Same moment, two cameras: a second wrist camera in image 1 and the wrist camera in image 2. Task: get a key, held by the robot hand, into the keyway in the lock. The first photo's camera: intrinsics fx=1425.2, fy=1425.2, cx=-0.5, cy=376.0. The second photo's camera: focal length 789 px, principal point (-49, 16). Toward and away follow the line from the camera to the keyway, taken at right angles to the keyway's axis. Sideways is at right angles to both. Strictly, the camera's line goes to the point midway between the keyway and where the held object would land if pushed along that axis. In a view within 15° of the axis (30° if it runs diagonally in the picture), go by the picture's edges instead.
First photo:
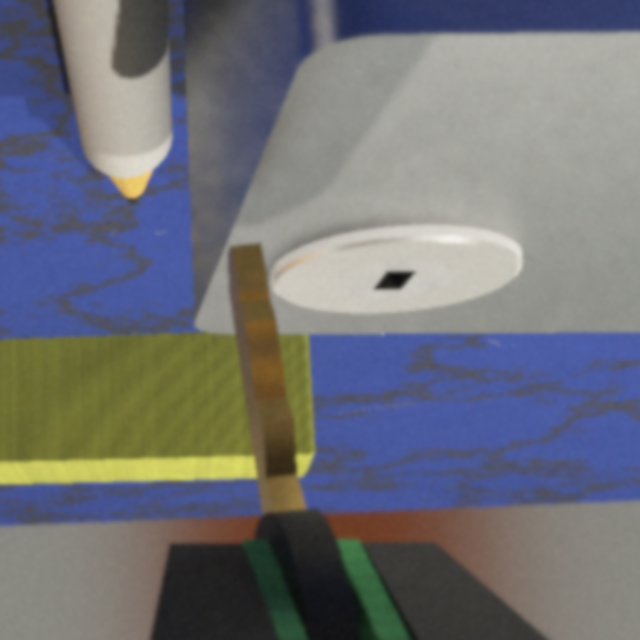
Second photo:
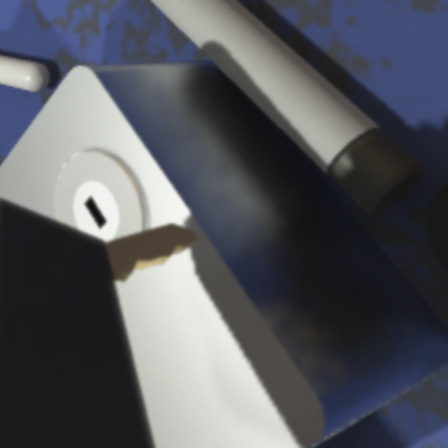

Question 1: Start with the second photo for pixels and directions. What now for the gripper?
Tilt the key's tail end 2 degrees up in the image and 6 degrees closer to the camera, pivoting on its tip. Move the key 8.0 mm up in the image and 23.0 mm farther from the camera. Then guide it straight in.
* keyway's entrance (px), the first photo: (394, 280)
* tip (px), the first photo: (244, 247)
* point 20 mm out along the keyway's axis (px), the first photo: (408, 475)
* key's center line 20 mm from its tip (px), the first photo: (278, 467)
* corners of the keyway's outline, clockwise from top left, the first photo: (387, 270), (417, 270), (401, 289), (372, 289)
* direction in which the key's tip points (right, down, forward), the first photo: [-0.11, -0.97, 0.24]
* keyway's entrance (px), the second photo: (95, 212)
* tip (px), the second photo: (191, 238)
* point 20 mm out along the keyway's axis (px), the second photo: (17, 228)
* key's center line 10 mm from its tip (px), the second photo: (148, 251)
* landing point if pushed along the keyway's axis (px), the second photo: (199, 236)
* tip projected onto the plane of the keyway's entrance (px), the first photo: (243, 224)
